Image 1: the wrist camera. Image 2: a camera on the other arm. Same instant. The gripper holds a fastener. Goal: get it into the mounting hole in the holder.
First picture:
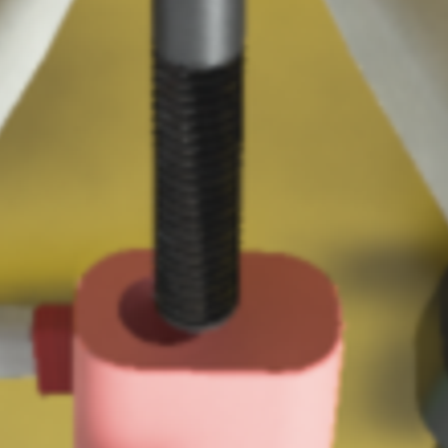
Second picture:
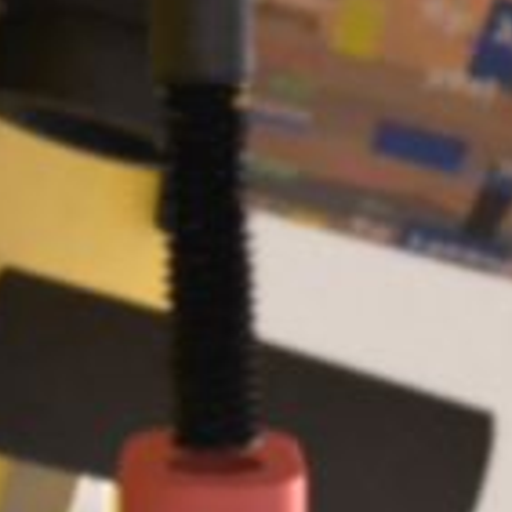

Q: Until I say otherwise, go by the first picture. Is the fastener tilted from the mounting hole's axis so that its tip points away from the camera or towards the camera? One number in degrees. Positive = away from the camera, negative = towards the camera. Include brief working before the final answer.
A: If it were straight, the fastener would be seen about 45° from end-on
It's seen about 47° from end-on
Its back end leans 47 - 45 = 2° away from the camera, so its tip points towards the camera
Answer: -2
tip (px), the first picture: (196, 301)
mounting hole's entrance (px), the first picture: (165, 308)
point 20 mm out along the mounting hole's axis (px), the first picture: (170, 169)
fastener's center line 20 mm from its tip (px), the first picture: (197, 157)
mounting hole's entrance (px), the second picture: (213, 464)
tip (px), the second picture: (215, 443)
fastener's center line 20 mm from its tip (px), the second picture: (208, 244)
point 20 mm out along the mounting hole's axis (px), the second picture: (213, 260)
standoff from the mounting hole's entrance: 1.4 mm
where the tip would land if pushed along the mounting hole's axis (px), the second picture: (215, 457)
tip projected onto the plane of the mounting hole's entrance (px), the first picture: (196, 311)
